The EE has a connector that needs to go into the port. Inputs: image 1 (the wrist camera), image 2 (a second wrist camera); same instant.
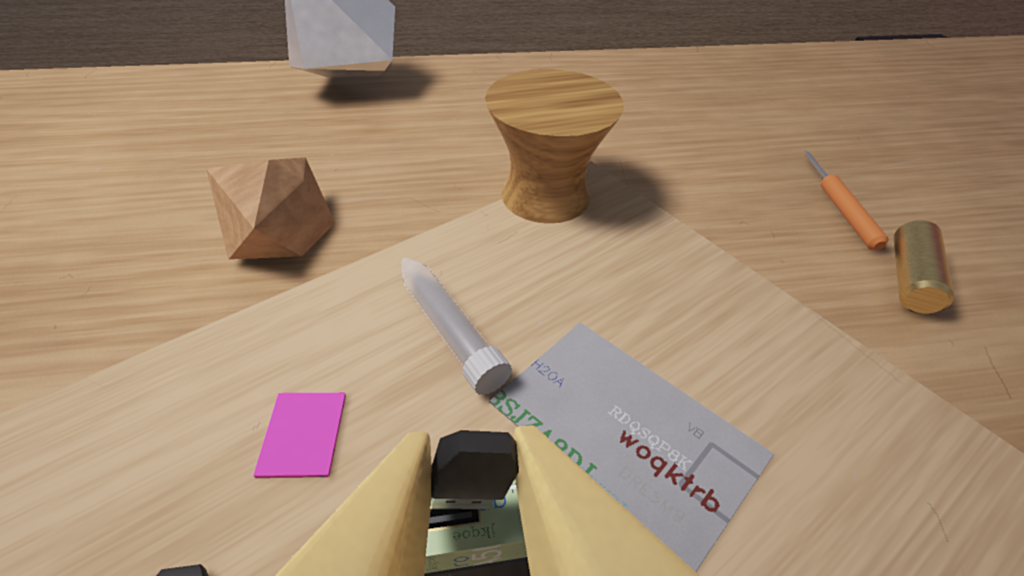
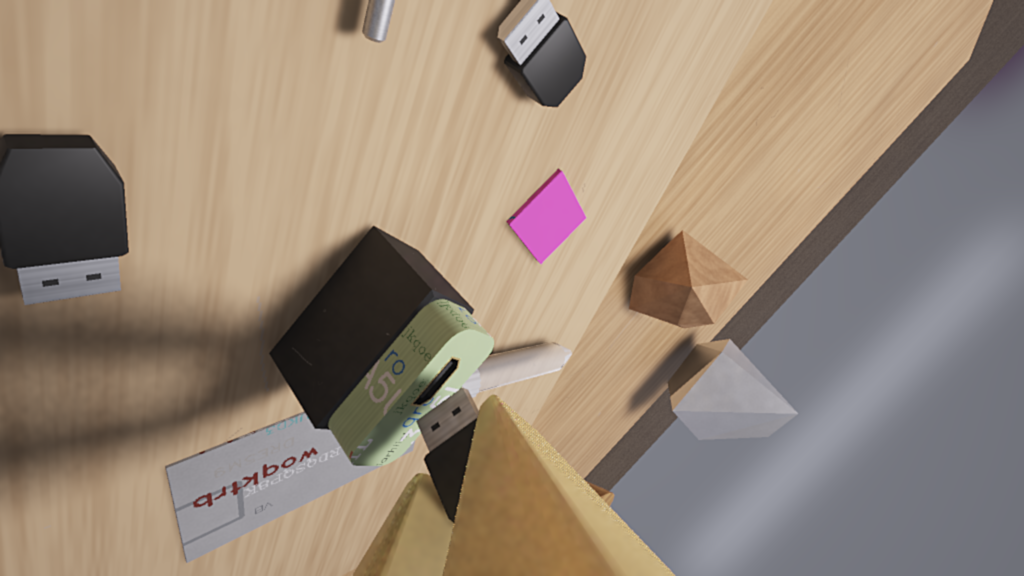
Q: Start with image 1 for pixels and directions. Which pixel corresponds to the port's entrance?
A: (448,516)
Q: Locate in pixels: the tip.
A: (460,499)
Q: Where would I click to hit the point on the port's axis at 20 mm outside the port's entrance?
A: (444,478)
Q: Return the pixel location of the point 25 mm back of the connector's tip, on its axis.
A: (480,452)
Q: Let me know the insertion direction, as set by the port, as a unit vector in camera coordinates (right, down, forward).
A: [-0.03, 0.70, 0.71]
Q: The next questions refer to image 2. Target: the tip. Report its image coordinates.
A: (443,405)
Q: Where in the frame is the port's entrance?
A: (438,382)
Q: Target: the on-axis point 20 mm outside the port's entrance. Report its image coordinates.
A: (488,445)
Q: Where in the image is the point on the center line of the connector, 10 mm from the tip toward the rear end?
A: (460,442)
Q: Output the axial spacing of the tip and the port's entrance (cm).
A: 0.42 cm
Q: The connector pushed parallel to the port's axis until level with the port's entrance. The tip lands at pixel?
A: (433,392)
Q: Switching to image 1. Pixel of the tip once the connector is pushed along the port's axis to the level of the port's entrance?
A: (461,507)
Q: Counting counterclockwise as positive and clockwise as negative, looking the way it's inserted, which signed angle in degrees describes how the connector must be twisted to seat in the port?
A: 5°
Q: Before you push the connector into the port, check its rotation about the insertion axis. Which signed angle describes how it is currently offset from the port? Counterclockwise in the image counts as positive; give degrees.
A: -5°
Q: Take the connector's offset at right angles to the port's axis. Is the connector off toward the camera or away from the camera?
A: away from the camera
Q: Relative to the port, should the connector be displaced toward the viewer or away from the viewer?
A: Toward the viewer
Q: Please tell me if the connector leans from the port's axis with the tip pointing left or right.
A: left
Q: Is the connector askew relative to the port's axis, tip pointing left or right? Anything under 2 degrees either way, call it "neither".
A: left
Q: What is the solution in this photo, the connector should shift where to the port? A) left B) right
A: A
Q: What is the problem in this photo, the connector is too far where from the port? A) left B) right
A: B
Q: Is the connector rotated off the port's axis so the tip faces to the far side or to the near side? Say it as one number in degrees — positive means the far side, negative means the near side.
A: 3
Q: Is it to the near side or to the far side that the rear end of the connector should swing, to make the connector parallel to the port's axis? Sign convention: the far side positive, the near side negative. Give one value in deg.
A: 3
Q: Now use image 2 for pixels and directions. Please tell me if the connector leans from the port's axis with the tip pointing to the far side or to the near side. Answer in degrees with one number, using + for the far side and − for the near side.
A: -1
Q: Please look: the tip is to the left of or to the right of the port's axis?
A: left
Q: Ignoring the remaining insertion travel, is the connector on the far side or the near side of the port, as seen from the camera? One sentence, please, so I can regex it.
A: It is on the far side.
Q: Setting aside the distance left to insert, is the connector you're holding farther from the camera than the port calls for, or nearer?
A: Farther
